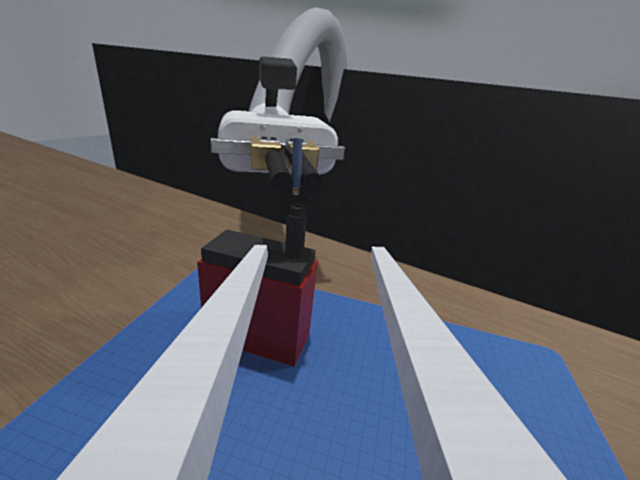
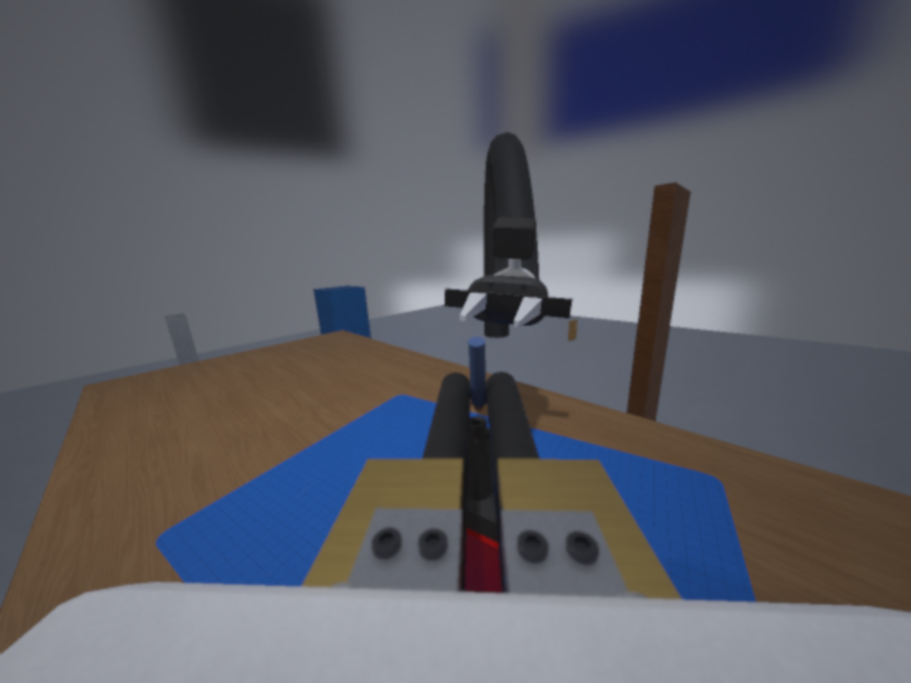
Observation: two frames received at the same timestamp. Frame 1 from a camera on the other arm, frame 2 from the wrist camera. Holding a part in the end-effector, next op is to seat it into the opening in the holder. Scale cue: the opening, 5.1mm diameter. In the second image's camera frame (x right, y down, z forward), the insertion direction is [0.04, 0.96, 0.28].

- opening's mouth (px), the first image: [297, 206]
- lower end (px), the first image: [295, 194]
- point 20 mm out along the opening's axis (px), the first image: [299, 178]
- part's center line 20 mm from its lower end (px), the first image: [296, 165]
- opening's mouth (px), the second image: [476, 421]
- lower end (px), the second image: [479, 409]
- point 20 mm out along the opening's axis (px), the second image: [475, 382]
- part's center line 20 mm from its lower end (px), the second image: [477, 375]
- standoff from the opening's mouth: 7.5 mm
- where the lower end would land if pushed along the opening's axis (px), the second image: [479, 424]
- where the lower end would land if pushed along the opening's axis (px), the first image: [295, 204]
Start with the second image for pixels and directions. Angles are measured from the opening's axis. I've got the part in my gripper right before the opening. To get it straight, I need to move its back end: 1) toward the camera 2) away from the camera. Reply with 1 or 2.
2
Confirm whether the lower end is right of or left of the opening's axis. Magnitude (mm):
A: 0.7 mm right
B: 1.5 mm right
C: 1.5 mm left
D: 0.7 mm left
B
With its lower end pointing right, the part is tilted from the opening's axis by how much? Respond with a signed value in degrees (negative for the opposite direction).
1
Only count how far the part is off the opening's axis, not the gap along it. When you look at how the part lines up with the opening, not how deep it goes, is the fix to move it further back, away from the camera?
Yes
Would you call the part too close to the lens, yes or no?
Yes
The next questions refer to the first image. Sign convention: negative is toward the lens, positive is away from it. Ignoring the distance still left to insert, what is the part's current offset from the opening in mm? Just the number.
2.1
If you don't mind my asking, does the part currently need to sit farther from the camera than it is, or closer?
closer
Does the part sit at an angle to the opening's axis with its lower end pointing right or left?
right
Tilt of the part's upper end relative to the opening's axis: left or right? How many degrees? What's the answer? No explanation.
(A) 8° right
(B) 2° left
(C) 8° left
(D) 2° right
B
